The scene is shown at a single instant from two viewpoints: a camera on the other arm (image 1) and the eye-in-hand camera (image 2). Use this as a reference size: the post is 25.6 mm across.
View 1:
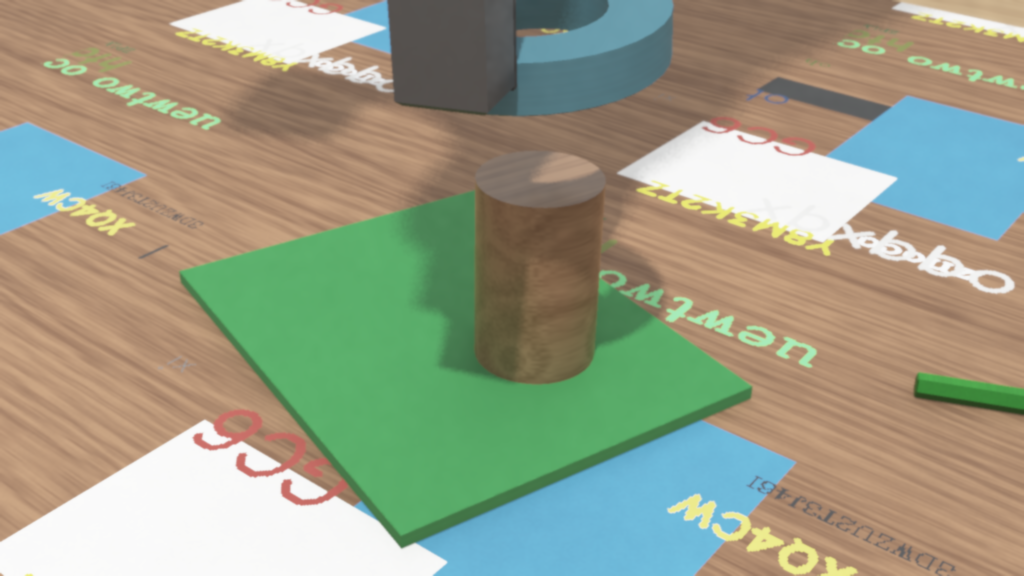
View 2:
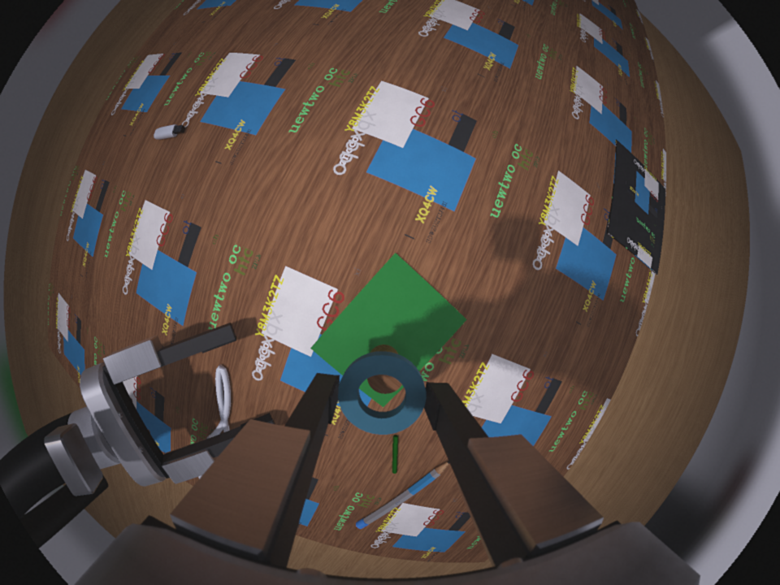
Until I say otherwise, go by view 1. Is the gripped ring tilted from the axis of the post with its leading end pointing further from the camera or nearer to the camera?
further
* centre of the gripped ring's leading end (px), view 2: (382, 391)
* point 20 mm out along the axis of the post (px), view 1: (543, 81)
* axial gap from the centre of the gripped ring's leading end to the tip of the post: 26 mm
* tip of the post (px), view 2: (385, 377)
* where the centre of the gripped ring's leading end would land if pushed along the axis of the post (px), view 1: (529, 183)
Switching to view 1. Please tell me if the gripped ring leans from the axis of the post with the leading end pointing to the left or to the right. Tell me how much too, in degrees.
right, 4°
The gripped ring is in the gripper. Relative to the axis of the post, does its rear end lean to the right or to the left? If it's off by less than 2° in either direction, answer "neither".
left
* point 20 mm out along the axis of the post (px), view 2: (386, 389)
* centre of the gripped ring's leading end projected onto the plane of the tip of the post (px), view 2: (381, 375)
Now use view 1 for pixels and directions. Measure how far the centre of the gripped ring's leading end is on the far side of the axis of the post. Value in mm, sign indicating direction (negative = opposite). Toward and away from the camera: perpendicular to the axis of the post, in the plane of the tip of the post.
-3
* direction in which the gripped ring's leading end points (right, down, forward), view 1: [0.05, 0.84, 0.54]
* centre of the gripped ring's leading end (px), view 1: (532, 57)
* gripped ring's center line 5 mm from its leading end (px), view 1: (531, 31)
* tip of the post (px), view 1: (540, 177)
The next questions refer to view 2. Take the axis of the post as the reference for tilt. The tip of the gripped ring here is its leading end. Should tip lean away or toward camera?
toward
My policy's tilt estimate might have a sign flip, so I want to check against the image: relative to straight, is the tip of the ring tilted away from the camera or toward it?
The tip is tilted away from the camera.
